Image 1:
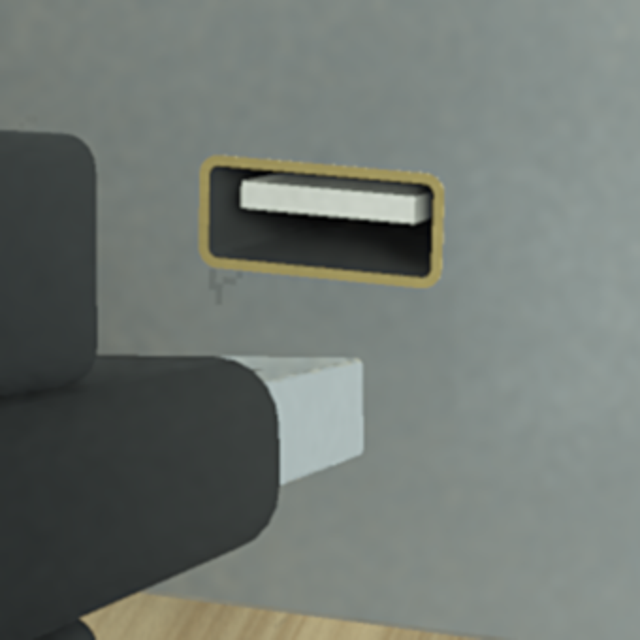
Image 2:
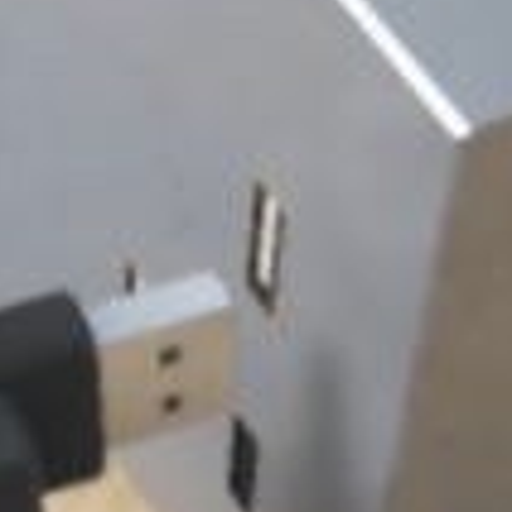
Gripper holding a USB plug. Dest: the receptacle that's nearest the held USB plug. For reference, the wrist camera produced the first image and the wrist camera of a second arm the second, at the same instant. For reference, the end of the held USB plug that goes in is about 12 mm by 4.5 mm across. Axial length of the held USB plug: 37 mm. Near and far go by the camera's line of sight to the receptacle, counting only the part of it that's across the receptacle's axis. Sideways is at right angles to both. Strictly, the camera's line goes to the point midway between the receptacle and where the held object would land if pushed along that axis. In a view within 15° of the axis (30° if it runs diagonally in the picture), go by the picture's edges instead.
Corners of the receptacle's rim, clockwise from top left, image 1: (209, 164), (435, 184), (431, 279), (207, 257)
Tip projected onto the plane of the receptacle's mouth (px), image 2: (310, 306)
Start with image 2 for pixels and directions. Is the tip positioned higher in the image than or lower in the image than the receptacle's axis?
Lower
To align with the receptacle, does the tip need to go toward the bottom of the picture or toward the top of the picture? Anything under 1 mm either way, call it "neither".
Up
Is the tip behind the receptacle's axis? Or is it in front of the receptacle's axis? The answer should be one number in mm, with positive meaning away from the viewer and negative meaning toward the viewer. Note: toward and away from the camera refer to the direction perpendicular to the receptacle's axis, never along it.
-5.1
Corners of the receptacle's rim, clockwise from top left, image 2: (255, 176), (285, 216), (273, 322), (245, 284)
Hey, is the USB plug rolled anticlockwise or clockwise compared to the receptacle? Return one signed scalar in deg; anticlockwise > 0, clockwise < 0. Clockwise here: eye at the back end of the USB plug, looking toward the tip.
5.3
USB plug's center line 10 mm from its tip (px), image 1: (113, 439)
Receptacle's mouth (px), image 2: (264, 251)
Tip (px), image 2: (224, 341)
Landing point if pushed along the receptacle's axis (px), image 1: (328, 363)
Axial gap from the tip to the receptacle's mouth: 8.3 mm
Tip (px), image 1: (245, 404)
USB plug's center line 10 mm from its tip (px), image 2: (111, 377)
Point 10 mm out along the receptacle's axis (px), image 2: (161, 293)
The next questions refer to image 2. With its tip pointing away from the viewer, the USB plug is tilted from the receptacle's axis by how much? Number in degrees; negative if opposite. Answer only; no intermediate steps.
-4.9
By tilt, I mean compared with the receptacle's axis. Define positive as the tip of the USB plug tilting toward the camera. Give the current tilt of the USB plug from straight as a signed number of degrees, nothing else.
4.9
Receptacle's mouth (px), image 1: (319, 221)
